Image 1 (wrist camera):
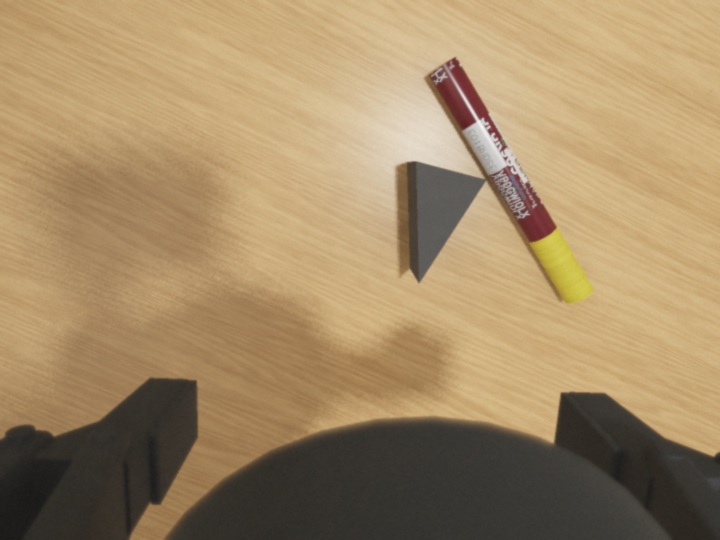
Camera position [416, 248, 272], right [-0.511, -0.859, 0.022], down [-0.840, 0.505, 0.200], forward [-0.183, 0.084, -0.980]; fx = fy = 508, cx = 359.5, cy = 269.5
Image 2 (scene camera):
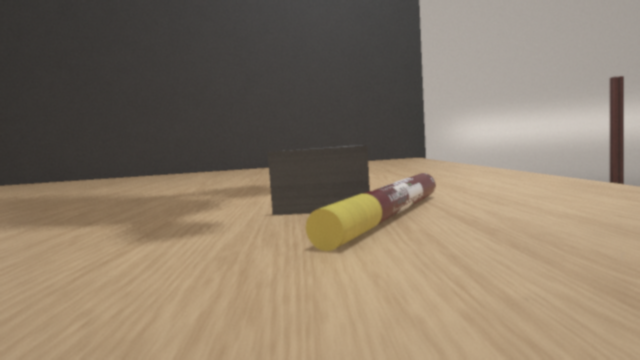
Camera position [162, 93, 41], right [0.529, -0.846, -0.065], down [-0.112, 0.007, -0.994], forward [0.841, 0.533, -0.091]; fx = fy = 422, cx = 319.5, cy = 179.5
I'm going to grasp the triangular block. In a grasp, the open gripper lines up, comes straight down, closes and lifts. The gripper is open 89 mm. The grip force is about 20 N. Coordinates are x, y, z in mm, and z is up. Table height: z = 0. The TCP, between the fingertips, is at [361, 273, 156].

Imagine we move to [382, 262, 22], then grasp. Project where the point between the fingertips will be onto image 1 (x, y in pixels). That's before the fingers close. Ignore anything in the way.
[361, 241]

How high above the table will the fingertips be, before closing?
22 mm

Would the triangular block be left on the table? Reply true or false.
false
